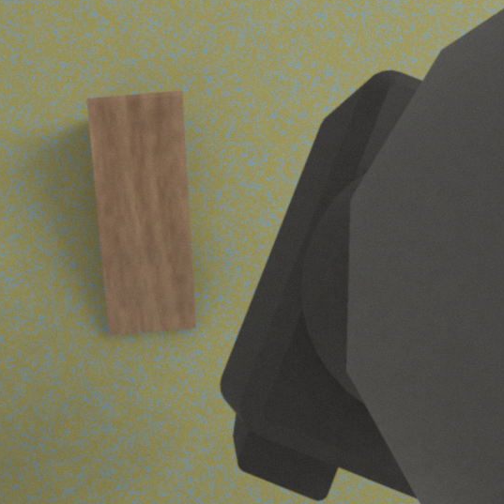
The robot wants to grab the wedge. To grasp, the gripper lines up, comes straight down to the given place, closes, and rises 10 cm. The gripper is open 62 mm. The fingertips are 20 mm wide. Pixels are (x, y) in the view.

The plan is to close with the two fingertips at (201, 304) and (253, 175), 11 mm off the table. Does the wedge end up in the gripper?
No
